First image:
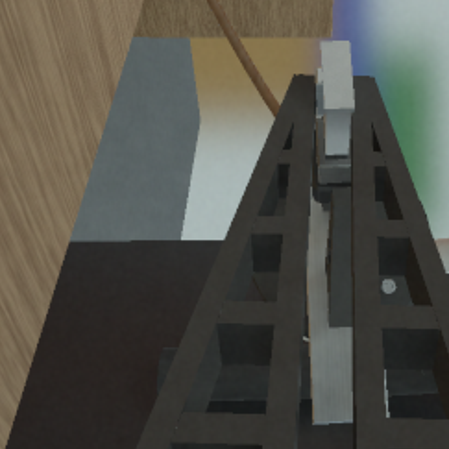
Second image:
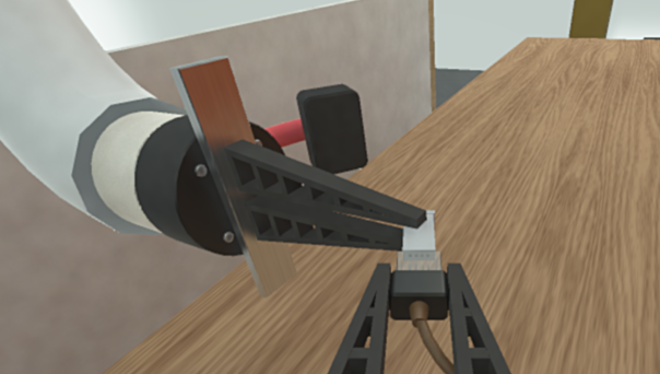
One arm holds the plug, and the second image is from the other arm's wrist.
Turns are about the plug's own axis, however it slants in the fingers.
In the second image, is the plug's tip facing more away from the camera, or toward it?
Toward
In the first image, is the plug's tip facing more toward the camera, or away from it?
Away
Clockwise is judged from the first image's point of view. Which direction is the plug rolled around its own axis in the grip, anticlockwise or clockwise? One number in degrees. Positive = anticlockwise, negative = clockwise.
5
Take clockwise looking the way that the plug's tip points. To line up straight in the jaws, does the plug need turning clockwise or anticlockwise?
Clockwise
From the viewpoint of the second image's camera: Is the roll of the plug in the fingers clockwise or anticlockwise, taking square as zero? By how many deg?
Clockwise, 5°
